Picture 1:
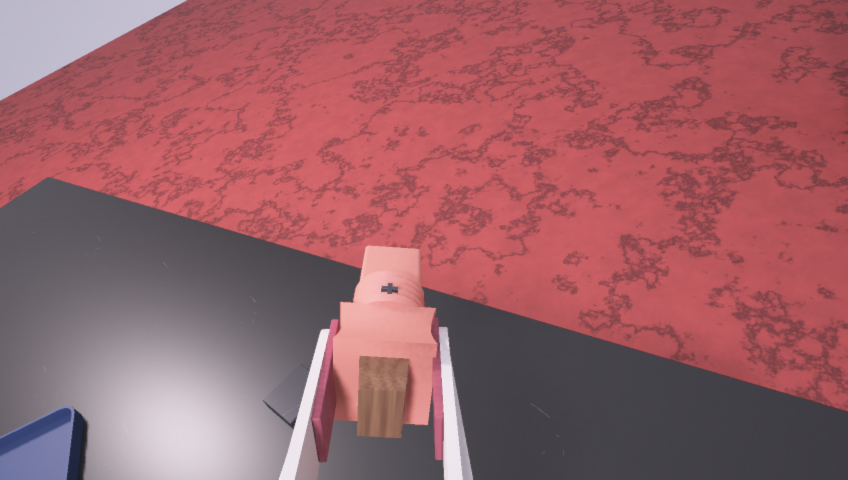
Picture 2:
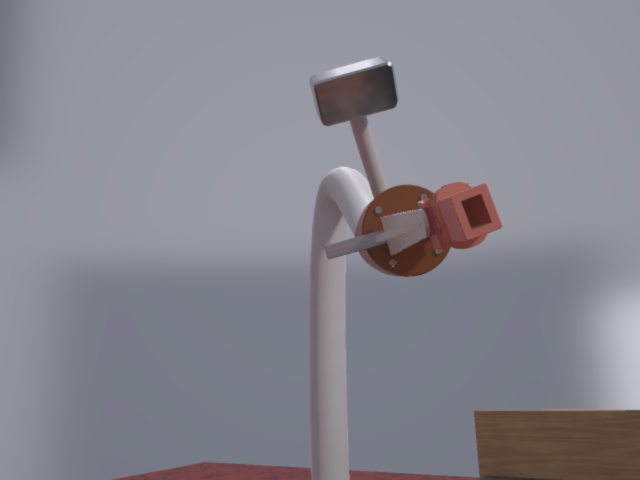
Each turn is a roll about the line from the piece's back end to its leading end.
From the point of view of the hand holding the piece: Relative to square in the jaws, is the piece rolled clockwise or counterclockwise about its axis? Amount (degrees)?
5° clockwise
